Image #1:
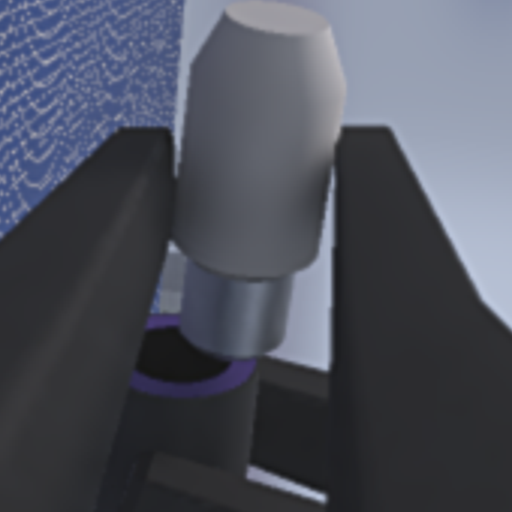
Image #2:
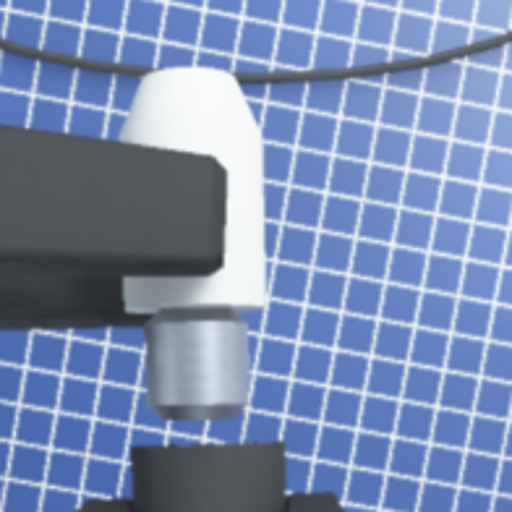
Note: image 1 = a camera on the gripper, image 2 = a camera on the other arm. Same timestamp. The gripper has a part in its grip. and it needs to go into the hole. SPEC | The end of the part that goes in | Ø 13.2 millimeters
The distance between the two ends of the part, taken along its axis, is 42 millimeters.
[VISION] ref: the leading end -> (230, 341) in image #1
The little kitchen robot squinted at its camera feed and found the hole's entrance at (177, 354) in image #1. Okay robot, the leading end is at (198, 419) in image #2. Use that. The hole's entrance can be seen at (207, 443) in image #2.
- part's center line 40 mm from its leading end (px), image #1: (275, 33)
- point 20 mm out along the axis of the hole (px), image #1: (190, 209)
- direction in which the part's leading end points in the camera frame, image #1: [-0.15, 0.90, 0.41]
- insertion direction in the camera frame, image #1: [-0.12, 0.90, 0.42]
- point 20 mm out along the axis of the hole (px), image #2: (202, 292)
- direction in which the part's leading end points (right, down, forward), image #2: [0.02, 0.99, 0.12]
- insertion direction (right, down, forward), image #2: [0.03, 1.00, 0.09]
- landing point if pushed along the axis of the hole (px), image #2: (199, 444)
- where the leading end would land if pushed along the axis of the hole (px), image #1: (227, 363)
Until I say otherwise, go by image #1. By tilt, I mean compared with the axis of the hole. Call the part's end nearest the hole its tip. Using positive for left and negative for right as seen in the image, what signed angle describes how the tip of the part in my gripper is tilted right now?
2°
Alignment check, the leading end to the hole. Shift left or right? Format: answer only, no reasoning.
left
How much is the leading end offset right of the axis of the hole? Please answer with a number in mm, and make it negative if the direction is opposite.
6.3
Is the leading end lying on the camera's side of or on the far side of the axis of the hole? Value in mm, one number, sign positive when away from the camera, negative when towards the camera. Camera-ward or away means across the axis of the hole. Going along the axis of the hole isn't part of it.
-1.2
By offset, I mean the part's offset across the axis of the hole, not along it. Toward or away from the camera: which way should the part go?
Away from the camera
